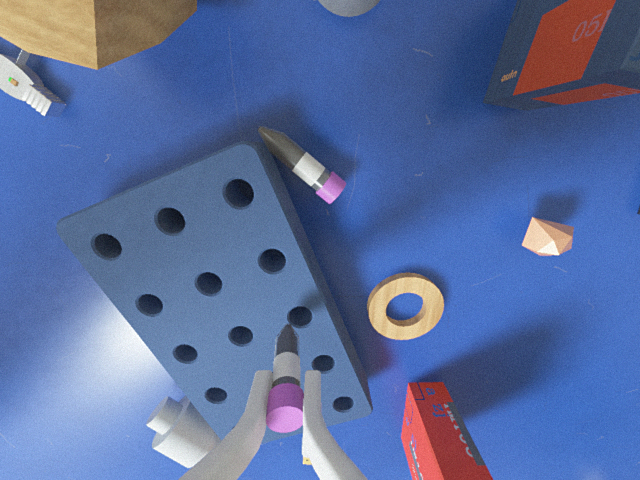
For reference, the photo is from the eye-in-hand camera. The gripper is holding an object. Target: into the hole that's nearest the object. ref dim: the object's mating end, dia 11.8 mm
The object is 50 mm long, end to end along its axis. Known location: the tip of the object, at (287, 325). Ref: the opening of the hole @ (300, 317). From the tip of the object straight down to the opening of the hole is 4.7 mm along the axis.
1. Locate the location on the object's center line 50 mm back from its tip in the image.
(285, 419)
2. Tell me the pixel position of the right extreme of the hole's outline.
(312, 318)
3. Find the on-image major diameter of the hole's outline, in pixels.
24 px
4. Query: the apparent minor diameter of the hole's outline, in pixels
20 px
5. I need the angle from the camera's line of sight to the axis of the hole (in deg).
38°
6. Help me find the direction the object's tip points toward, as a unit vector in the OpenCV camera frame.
[-0.10, -0.38, 0.92]
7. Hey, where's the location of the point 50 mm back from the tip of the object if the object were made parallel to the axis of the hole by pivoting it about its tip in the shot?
(271, 418)
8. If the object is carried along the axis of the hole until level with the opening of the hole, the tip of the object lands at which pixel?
(288, 319)
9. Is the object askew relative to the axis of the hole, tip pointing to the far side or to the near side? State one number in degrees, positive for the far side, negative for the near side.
-1
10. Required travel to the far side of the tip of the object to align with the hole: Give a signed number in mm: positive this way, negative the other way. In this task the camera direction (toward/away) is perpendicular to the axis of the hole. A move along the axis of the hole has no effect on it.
-2.3
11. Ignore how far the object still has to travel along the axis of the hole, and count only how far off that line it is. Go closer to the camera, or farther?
Closer.
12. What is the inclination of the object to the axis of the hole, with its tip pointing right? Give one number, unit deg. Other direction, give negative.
-6
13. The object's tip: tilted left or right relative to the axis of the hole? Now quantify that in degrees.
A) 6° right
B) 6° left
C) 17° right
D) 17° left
B
